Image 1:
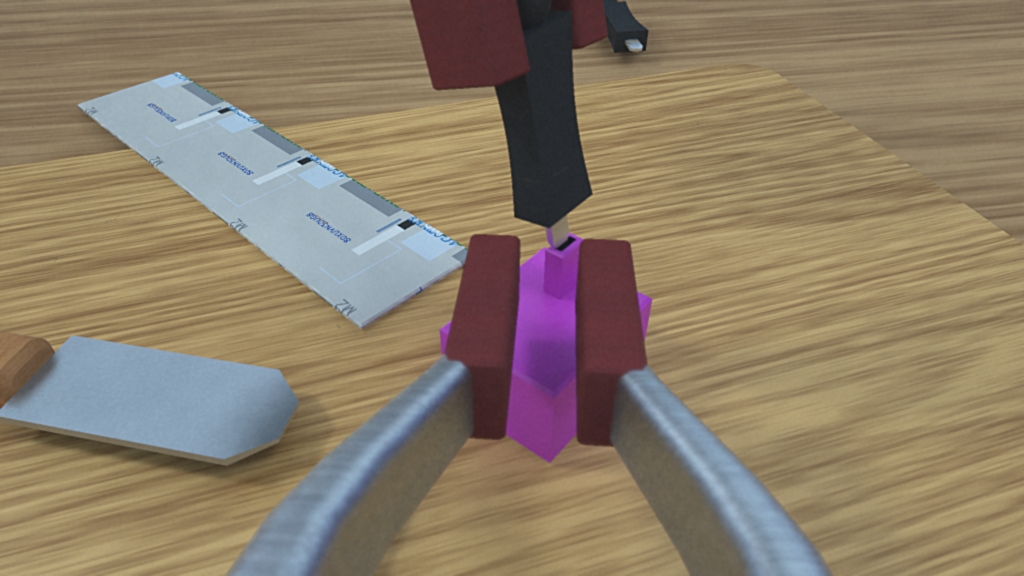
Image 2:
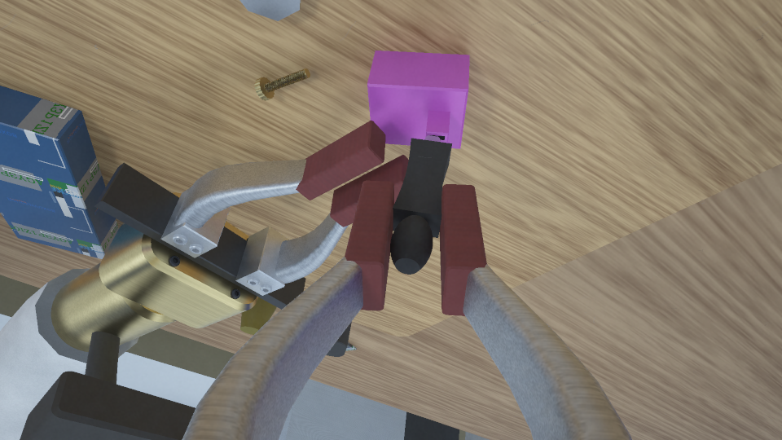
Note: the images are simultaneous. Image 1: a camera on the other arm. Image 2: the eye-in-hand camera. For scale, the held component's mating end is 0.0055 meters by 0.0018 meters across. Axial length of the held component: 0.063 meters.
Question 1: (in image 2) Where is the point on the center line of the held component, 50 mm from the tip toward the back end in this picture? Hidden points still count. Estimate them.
(413, 233)
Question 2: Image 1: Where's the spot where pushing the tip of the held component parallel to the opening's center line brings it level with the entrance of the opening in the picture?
(559, 245)
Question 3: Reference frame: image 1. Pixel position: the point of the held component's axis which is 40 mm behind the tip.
(530, 57)
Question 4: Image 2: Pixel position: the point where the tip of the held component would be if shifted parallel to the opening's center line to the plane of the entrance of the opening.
(433, 136)
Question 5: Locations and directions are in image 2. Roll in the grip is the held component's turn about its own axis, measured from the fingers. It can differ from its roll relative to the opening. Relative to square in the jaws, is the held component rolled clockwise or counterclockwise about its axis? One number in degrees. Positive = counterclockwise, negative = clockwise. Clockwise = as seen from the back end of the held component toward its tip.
-3
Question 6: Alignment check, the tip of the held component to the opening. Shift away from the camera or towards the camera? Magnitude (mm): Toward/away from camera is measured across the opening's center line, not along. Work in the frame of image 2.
Away, 0.6 mm
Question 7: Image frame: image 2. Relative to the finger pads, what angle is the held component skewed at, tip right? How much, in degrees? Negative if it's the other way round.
6
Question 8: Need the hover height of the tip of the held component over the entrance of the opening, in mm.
0.7 mm
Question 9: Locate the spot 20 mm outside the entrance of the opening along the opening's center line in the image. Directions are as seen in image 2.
(433, 178)
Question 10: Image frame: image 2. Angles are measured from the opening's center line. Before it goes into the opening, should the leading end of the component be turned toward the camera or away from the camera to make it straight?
toward
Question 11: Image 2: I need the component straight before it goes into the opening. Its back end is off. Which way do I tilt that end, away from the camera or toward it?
Away from the camera.
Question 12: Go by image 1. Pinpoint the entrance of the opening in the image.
(565, 243)
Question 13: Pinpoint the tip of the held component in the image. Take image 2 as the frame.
(433, 137)
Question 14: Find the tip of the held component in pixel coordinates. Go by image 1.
(559, 243)
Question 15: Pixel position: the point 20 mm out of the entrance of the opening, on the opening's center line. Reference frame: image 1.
(571, 161)
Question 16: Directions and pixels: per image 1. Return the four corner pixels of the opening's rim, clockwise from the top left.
(553, 248), (569, 235), (577, 239), (561, 252)
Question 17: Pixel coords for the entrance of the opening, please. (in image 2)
(437, 137)
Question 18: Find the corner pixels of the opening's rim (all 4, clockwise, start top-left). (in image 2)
(429, 135), (445, 136), (444, 140), (429, 139)
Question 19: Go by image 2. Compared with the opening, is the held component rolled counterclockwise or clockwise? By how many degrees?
Clockwise, 2°
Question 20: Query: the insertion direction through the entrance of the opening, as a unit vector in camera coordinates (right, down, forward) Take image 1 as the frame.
[0.00, 0.75, 0.66]
